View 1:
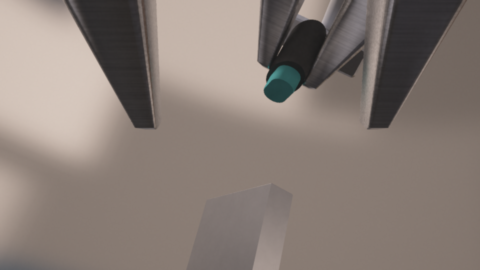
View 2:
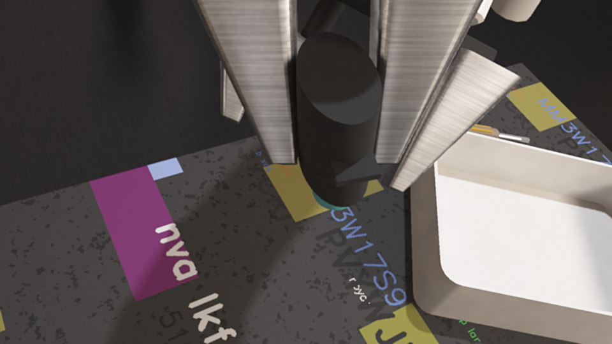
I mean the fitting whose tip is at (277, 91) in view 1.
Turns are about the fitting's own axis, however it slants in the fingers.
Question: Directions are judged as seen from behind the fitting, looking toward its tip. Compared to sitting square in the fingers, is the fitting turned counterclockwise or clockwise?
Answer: Counterclockwise
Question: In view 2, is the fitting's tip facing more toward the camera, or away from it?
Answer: Away
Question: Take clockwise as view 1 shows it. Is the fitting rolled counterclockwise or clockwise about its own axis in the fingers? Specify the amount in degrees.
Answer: Clockwise, 13°
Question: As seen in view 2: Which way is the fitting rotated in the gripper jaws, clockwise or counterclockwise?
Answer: Counterclockwise
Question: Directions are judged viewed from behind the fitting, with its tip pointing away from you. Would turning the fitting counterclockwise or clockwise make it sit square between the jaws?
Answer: Clockwise
